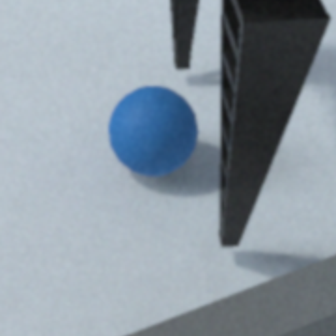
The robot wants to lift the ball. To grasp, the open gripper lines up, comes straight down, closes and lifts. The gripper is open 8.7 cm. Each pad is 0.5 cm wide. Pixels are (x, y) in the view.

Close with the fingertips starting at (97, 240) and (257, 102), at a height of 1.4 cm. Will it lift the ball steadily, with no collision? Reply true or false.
false
